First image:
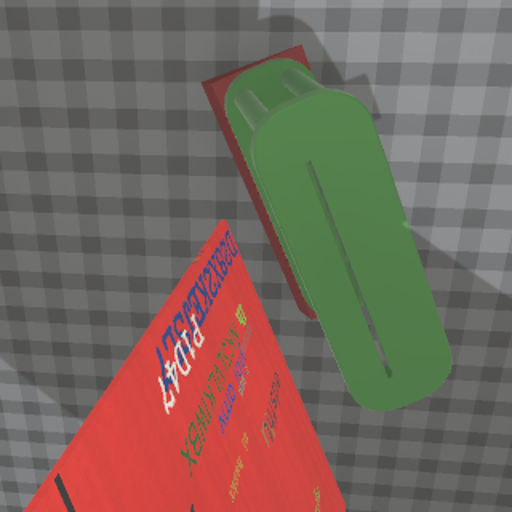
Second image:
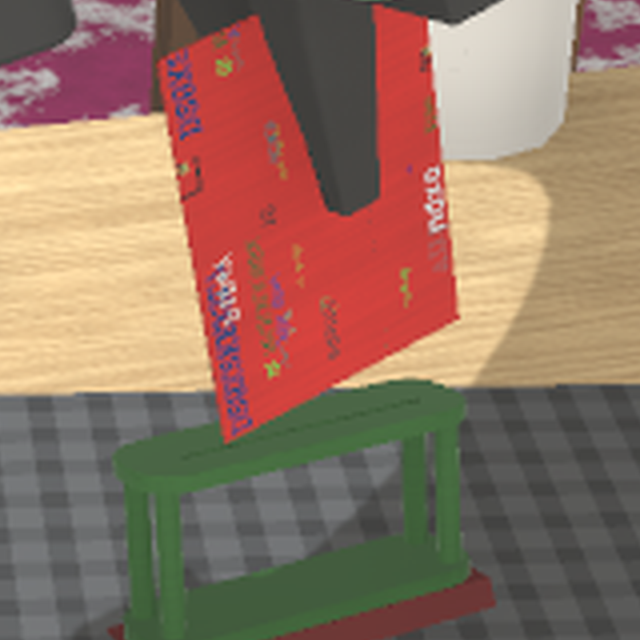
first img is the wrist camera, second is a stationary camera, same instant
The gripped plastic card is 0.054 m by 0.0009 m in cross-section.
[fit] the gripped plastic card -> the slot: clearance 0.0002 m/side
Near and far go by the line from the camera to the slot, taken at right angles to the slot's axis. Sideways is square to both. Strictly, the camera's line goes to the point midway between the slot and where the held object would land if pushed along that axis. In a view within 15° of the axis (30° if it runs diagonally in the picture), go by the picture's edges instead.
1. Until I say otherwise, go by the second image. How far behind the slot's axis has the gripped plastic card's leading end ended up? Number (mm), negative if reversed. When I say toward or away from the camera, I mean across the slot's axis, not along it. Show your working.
The second image: leading end at x=343, y=379, slot at x=303, y=428
The first image: leading end at x=283, y=362, slot at x=352, y=277
Let g be the gap along the axis, d the offset away from the second image's camera, and s the offset to the right in the second image
s ≈ 8.2 mm
In the second image it looks 8.8 mm out along the axis: 0.94 g + 0.34 d = 8.8
In the first image it looks -18.0 mm across the axis (right is positive): 0.75 d - 0.66 s = -18.0
Solving: g = 15.4 mm, d = -16.8 mm
Answer: -16.8
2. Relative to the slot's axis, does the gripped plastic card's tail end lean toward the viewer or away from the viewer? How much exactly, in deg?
toward, 21°
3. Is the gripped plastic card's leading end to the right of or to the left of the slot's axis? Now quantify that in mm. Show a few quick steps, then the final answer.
Leading end at x=343, y=379, slot at x=303, y=428
Gap along the axis ≈ 15.6 mm
Pushed straight in, it lands at x=346, y=456
Its miss has a component of 42.2 px to the right
Scale that way ≈ 5.16 px/mm
Offset = 42.2 / 5.16 = 8.2 mm
Answer: right, 8.2 mm
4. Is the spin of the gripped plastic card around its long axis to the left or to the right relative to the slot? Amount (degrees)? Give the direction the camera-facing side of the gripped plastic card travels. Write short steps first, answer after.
Across its leading end, its midline runs from x=231, y=439 to x=452, y=321
Matched to the slot, that would run from x=229, y=438 to x=454, y=323
So it's rolled about 1° to the right
Answer: right, 1°
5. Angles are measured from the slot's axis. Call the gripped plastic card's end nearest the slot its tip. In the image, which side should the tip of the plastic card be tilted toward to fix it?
Left
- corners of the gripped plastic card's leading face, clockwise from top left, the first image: x=223, y=227, x=228, y=225, x=342, y=495, x=337, y=496
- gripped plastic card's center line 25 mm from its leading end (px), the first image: x=263, y=472
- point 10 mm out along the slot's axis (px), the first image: x=372, y=307
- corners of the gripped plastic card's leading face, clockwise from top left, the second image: x=230, y=438, x=451, y=320, x=453, y=323, x=232, y=440
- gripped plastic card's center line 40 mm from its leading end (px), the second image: x=320, y=212
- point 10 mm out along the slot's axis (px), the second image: x=301, y=380
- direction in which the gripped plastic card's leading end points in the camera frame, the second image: [0.10, 0.76, 0.64]
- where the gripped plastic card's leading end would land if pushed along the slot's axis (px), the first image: x=264, y=308
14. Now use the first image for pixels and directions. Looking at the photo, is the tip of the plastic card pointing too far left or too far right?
It's pointing too far right.
